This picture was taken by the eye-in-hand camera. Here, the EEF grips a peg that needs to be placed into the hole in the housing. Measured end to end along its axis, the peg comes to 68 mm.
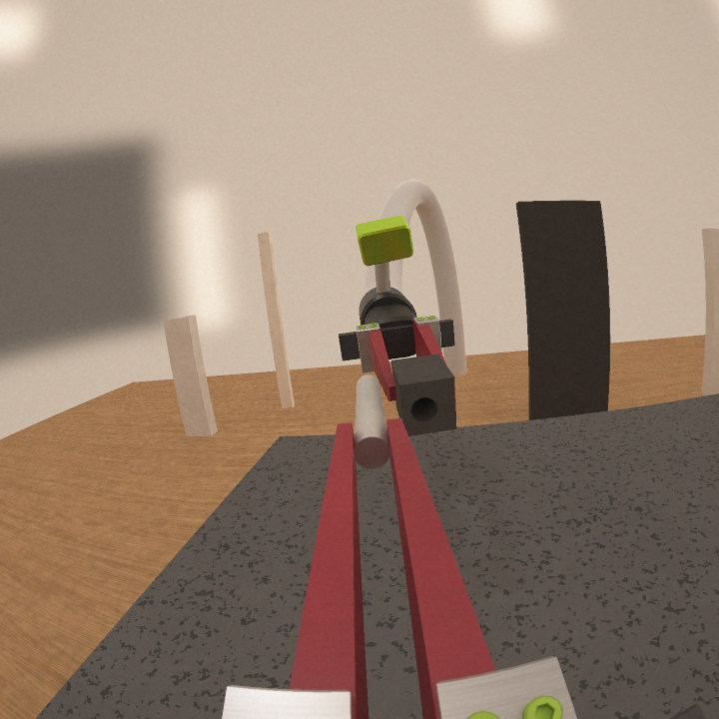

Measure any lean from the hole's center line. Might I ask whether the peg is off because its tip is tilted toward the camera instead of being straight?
No
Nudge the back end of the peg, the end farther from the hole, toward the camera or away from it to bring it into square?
Away from it
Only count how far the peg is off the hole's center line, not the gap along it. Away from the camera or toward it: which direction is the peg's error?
Toward the camera.
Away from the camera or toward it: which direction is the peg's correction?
Away from the camera.
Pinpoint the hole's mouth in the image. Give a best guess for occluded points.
(424, 409)
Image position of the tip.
(368, 385)
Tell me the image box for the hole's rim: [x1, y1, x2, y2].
[410, 397, 437, 421]
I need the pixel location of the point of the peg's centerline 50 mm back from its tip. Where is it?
(370, 429)
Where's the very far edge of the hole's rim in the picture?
(427, 421)
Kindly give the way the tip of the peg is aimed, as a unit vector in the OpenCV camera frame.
[0.01, -0.22, 0.98]
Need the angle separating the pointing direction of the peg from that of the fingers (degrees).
13°
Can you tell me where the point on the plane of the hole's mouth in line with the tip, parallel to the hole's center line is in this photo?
(368, 384)
